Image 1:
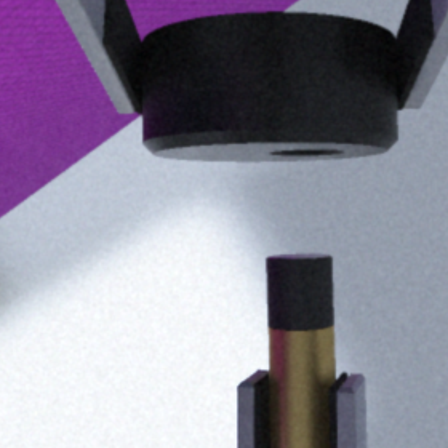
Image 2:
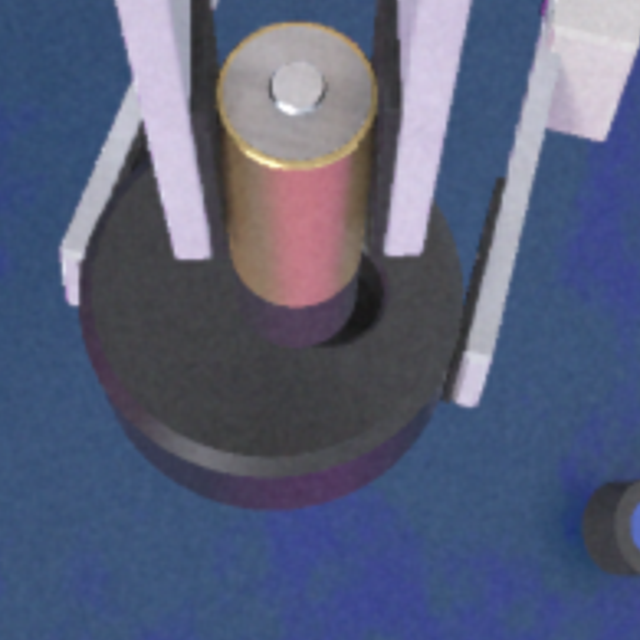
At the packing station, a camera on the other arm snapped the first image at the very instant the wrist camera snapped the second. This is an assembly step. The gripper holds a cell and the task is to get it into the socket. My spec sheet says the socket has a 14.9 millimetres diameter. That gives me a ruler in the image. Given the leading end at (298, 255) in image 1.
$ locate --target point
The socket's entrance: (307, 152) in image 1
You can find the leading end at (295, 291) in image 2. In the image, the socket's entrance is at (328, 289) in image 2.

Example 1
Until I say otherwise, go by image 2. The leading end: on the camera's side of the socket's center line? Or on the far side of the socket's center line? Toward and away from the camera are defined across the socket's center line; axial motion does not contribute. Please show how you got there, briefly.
Image 2: leading end at (295, 291), socket at (328, 289)
Image 1: leading end at (298, 255), socket at (307, 152)
Let g be the gap along the axis, d the offset away from image 2's camera, and s the offset to the right in image 2
s ≈ -4.1 mm
In image 2 it looks -0.3 mm out along the axis: 0.35 g + 0.94 d + 0.03 s = -0.3
In image 1 it looks 22.0 mm out along the axis: 1.0 g - 0.08 d - 0.02 s = 22.0
Solving: g = 21.3 mm, d = -8.1 mm
Final answer: camera's side
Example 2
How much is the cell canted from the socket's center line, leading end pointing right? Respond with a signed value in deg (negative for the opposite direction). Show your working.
Leading end at (295, 291)
50 mm back along its center line: (297, 92)
If it were straight, that would be at (292, 88)
The difference has a component of 5.3 px right
At about 11.56 px/mm, that's 5.3 / 11.56 = 0.5 mm
Its rear end leans asin(0.5 / 50) = 1° that way, so its leading end points left
Final answer: -1
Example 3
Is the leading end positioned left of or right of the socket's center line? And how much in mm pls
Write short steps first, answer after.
Leading end at (295, 291), socket at (328, 289)
Gap along the axis ≈ 21.4 mm
Pushed straight in, it lands at (296, 347)
Its miss has a component of 30.6 px left
Scale that way ≈ 7.54 px/mm
Offset = 30.6 / 7.54 = 4.1 mm
Final answer: left, 4.1 mm
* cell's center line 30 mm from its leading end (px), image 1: (303, 398)
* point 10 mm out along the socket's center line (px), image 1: (308, 201)
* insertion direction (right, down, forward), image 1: [-0.02, -1.00, 0.08]
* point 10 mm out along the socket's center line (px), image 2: (329, 262)
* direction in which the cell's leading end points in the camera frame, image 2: [-0.01, 0.30, 0.95]
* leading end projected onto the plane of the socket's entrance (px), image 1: (297, 156)
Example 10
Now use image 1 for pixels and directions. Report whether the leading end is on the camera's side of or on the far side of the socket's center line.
far side
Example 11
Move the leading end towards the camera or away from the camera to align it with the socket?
towards
